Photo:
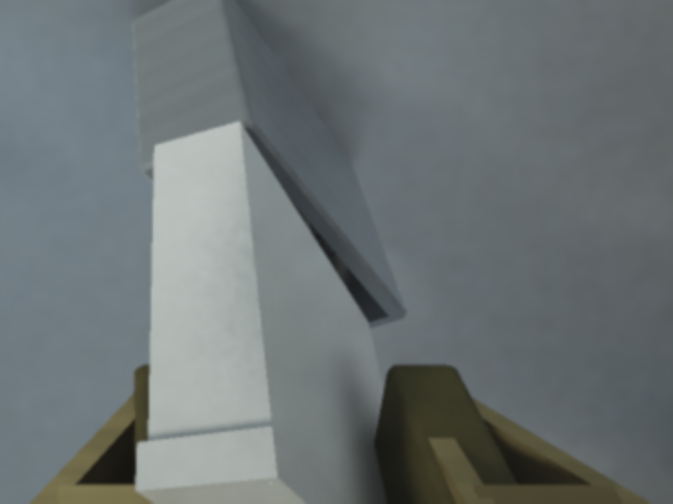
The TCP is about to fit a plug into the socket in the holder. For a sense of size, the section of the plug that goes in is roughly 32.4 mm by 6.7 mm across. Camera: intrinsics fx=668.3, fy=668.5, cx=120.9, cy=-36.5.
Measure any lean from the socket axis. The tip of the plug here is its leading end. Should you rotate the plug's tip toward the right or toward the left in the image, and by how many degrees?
Toward the left, 5°
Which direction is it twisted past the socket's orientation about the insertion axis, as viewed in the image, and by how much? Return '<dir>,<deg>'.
clockwise,5
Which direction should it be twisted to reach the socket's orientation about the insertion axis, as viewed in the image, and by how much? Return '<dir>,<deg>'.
counterclockwise,5
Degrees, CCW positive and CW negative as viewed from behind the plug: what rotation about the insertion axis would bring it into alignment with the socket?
5°
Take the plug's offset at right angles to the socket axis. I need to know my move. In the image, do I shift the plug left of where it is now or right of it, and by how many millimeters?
Right of it, 1.1 mm
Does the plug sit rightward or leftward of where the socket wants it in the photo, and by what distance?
Leftward, 1.1 mm
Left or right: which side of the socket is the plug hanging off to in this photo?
left
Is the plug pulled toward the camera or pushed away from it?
pulled
